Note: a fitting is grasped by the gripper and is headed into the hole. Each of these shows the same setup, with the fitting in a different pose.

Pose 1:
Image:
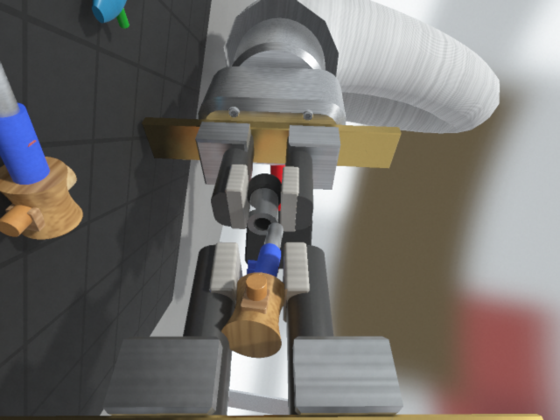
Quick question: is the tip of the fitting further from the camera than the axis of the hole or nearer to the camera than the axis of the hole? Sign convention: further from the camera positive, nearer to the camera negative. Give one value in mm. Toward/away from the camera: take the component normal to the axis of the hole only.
0.1

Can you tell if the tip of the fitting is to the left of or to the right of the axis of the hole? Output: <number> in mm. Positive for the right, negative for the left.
5.1

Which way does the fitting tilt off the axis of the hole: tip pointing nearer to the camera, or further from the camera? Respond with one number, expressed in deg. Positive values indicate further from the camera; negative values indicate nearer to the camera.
7

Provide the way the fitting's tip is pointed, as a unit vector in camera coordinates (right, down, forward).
[0.12, -0.55, 0.82]

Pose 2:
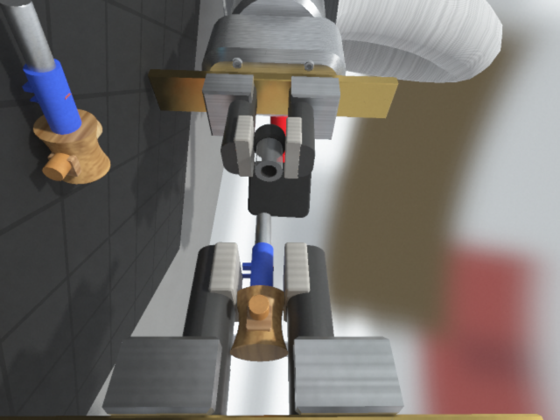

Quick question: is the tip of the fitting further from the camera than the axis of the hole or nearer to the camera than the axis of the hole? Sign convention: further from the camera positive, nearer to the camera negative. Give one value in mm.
0.1

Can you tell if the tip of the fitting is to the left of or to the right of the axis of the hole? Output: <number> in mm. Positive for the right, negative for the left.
-1.3

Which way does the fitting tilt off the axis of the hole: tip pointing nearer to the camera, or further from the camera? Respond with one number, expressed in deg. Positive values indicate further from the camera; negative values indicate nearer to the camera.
0

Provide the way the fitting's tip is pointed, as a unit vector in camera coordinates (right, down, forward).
[-0.01, -0.76, 0.65]

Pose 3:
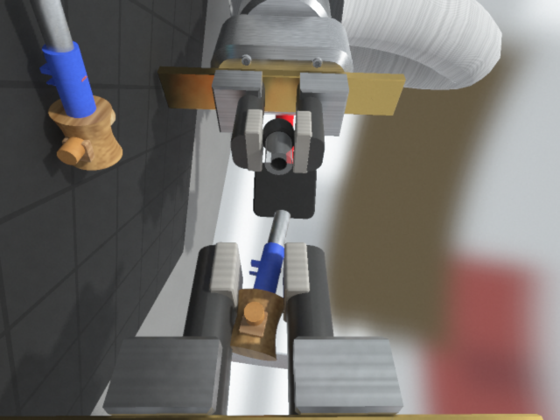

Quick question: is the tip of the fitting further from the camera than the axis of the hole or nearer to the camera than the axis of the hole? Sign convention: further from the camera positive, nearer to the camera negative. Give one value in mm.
0.6

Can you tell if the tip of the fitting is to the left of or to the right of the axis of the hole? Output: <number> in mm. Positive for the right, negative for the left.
1.4

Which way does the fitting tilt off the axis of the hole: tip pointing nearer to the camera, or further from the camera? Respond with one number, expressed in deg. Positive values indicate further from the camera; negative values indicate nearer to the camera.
-9

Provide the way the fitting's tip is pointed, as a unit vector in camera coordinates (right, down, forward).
[0.20, -0.82, 0.53]

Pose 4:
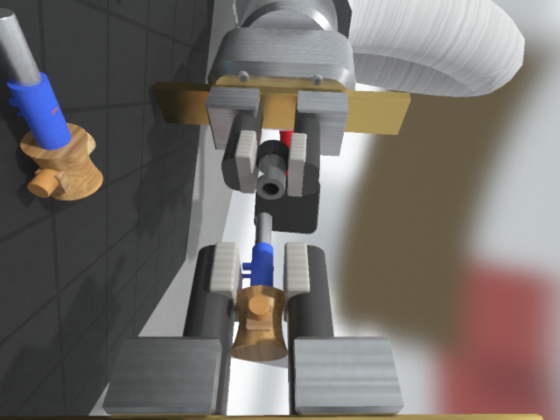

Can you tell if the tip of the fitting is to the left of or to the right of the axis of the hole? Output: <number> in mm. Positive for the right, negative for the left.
-1.3

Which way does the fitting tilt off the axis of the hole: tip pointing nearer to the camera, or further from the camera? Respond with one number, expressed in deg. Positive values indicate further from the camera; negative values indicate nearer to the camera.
-2

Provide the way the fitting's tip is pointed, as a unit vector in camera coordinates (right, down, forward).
[-0.01, -0.76, 0.65]

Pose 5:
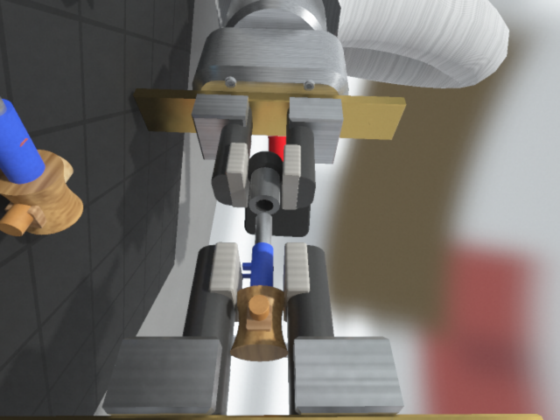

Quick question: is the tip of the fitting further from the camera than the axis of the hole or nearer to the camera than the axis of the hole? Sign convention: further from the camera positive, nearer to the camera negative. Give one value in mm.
0.0

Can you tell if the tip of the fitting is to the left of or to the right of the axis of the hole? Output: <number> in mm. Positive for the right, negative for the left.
0.0

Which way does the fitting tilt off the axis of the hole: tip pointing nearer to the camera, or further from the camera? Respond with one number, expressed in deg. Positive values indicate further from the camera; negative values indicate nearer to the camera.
0

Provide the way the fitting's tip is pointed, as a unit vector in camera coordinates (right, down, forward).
[-0.01, -0.76, 0.65]

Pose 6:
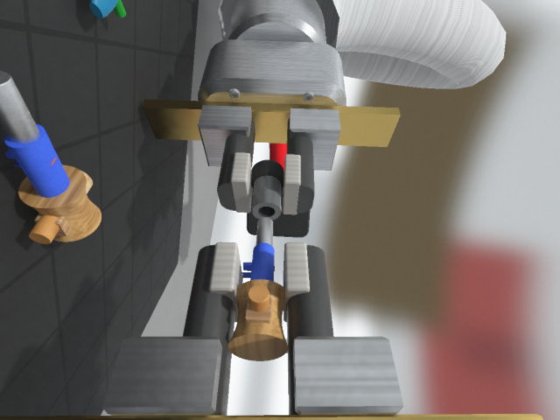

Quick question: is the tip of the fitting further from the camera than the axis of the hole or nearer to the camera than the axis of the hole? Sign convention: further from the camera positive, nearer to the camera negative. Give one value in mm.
-5.4

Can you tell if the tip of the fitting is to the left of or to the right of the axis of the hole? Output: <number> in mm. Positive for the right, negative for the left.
-0.4

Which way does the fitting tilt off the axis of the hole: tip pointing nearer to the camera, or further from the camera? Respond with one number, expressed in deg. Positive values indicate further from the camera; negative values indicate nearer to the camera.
9

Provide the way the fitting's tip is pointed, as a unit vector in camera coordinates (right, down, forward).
[0.01, -0.67, 0.75]

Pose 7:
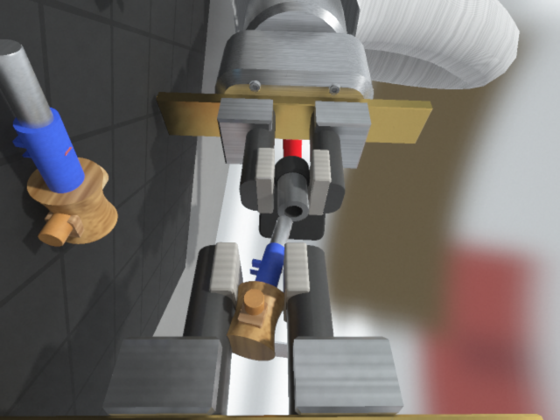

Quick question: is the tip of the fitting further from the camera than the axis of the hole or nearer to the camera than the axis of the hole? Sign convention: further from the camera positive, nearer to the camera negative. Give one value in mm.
0.9

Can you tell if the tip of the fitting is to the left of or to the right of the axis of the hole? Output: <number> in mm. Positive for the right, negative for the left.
-3.1

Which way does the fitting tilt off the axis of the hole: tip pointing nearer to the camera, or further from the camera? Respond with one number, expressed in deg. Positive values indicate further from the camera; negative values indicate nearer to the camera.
4

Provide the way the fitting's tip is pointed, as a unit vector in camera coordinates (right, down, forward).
[0.23, -0.70, 0.67]

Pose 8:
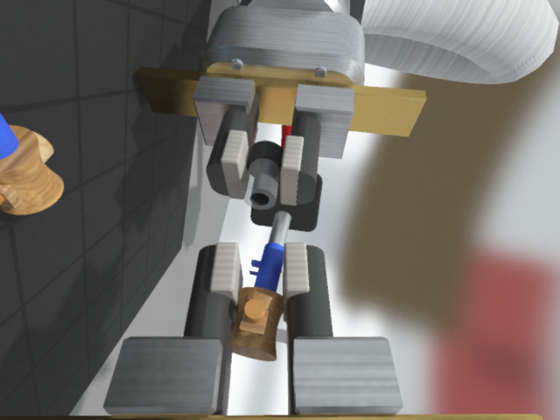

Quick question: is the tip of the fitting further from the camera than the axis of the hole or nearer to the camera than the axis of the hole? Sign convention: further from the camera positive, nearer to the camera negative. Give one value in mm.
4.3

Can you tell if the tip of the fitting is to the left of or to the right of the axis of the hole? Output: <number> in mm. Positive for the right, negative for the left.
9.1

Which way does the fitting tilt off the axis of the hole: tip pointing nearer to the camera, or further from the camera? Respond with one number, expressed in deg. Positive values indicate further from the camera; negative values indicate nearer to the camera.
-3

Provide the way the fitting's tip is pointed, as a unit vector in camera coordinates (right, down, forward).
[0.21, -0.79, 0.57]
